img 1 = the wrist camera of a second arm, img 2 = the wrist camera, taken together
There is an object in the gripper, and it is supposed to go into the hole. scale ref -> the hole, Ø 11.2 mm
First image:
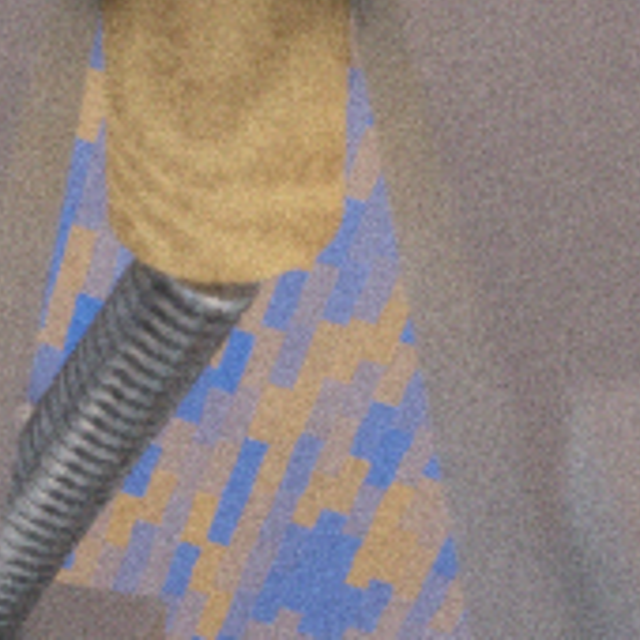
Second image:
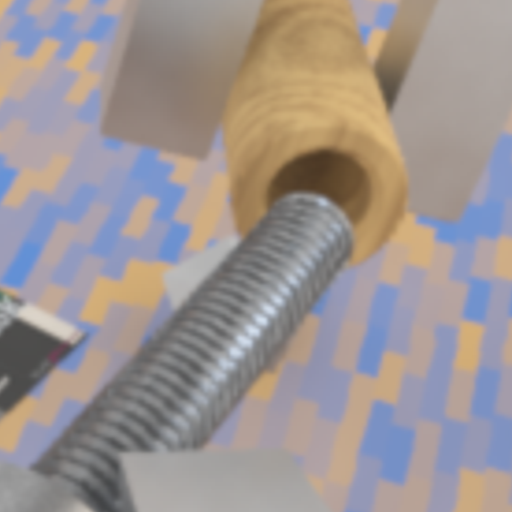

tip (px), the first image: x=210, y=253
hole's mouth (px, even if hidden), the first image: x=225, y=207
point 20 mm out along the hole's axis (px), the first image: x=224, y=415
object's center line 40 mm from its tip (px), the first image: x=8, y=547
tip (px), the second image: x=310, y=235
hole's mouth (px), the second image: x=319, y=202
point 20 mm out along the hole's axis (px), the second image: x=343, y=310
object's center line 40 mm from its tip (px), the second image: x=125, y=450
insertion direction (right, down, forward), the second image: [0.06, -0.60, 0.80]
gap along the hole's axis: 5.1 mm
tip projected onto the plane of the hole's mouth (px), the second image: x=305, y=209
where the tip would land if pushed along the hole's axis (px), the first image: x=210, y=198
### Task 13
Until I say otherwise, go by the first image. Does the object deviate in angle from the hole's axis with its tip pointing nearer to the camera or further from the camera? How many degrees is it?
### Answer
nearer, 8°
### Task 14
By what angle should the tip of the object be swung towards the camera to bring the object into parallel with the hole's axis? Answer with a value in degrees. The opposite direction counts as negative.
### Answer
-8
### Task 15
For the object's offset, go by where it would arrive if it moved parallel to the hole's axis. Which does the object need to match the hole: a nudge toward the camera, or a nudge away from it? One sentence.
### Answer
It needs a nudge toward the camera.
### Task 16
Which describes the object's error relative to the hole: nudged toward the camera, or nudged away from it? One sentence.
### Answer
It's nudged away from the camera.
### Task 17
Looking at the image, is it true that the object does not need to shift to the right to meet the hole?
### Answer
No
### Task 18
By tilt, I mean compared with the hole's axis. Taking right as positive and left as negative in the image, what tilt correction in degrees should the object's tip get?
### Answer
-27°
